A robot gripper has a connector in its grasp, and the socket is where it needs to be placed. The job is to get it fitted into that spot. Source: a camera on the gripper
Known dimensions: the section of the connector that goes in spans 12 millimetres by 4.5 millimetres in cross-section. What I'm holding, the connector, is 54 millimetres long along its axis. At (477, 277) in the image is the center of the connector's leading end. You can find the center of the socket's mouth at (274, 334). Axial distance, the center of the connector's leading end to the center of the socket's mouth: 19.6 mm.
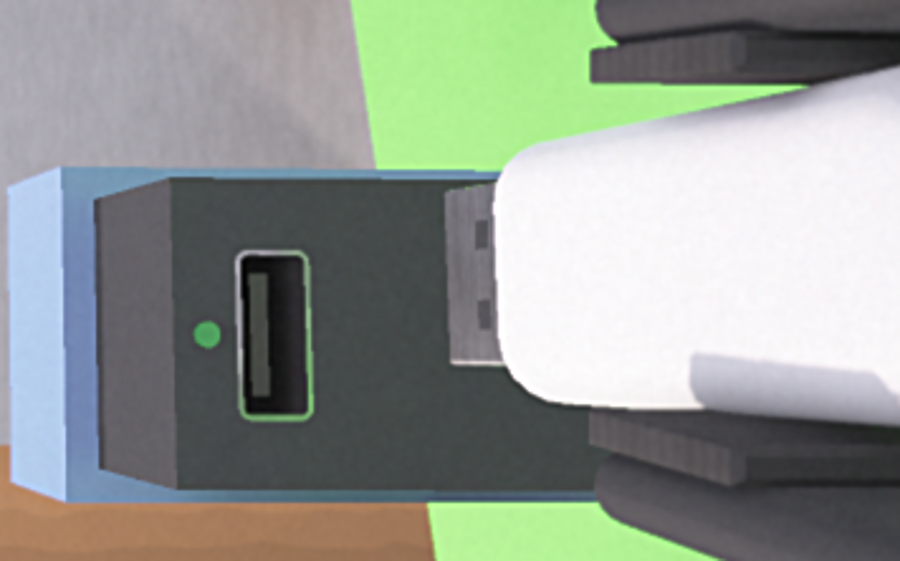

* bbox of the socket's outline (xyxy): [239, 254, 308, 416]
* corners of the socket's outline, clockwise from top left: (239, 254), (304, 254), (308, 416), (243, 415)
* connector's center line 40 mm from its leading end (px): (852, 251)
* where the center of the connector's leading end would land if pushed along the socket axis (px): (366, 285)
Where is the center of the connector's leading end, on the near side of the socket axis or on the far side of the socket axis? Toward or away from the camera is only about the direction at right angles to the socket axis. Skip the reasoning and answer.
far side
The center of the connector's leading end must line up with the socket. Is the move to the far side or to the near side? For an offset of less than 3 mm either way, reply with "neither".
near side
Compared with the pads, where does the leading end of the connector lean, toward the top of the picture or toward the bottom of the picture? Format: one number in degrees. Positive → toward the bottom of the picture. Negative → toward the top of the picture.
5
